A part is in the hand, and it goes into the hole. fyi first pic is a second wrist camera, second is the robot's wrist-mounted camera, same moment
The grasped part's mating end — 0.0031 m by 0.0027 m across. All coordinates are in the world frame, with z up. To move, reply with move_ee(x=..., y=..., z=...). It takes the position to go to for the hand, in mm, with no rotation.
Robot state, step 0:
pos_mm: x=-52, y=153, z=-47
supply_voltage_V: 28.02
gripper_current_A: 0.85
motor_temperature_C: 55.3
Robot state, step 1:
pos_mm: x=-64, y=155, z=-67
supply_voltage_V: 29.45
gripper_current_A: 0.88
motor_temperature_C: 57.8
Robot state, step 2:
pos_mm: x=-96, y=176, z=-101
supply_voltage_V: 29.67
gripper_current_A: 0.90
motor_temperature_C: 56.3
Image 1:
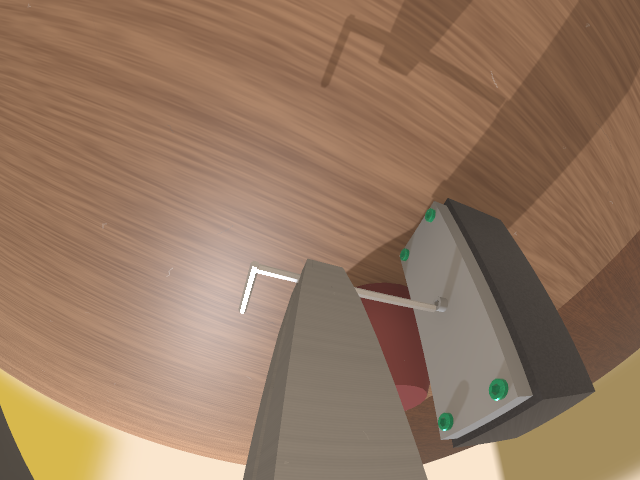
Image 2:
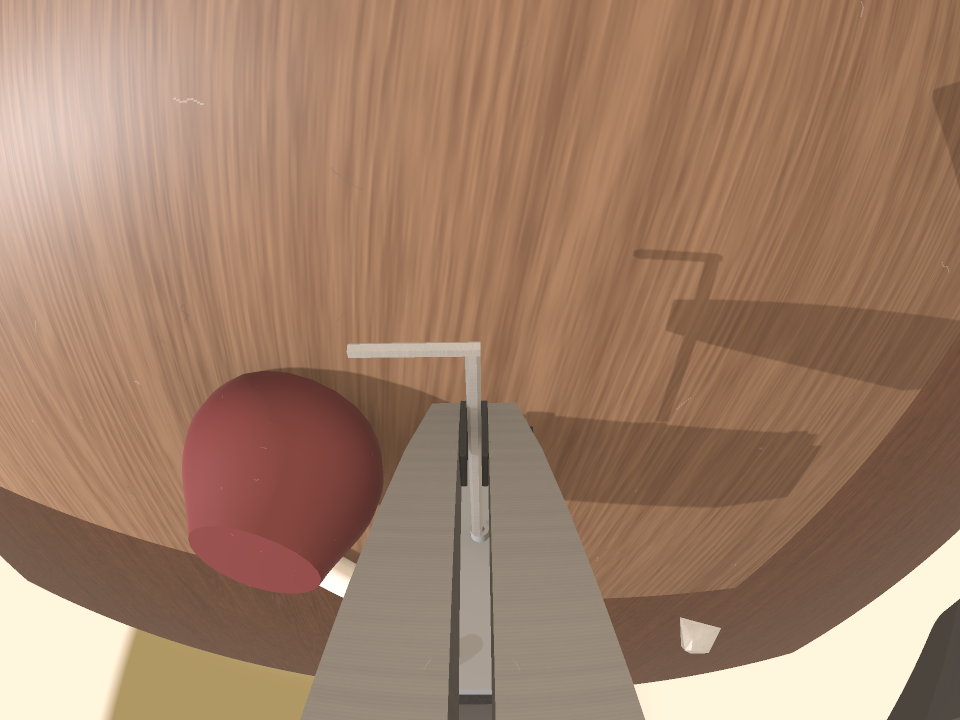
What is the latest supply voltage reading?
29.67 V

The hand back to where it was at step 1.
move_ee(x=-64, y=155, z=-67)
